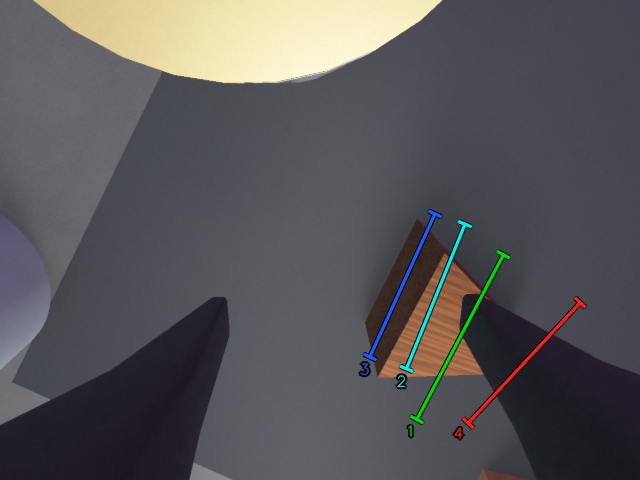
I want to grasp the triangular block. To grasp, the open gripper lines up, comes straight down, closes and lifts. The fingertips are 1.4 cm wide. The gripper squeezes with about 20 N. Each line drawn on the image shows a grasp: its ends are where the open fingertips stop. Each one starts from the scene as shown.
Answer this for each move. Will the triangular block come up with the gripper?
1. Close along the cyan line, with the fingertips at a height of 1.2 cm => Yes.
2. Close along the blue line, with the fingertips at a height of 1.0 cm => Yes.
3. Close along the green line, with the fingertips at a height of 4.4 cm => No.
